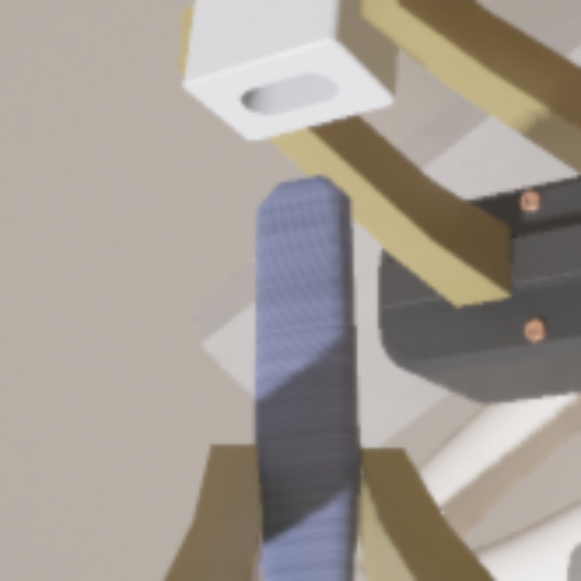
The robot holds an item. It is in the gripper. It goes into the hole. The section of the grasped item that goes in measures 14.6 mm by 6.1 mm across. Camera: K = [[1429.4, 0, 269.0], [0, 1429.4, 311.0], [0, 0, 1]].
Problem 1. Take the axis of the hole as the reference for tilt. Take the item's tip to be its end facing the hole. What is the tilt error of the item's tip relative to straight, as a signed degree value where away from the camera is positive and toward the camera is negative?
+7.8°

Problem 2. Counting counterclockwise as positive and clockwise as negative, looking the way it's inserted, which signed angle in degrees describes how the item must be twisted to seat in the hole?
16.0°

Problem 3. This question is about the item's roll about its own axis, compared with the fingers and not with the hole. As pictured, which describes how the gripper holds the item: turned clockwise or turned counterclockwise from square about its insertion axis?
It's held turned counterclockwise from square.

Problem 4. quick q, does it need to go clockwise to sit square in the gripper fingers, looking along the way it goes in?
yes

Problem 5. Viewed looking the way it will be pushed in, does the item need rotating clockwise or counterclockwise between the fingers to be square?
clockwise

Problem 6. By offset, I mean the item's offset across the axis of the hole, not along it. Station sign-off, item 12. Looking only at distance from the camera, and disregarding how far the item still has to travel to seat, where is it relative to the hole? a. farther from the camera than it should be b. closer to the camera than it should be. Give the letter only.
a

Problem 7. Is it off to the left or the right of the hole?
right

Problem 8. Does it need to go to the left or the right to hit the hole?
left

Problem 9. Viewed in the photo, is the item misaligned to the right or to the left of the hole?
Right

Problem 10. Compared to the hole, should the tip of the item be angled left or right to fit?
Right.

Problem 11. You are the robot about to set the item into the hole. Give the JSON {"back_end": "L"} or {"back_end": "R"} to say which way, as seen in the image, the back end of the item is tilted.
{"back_end": "R"}

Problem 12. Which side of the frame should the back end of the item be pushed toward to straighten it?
Left
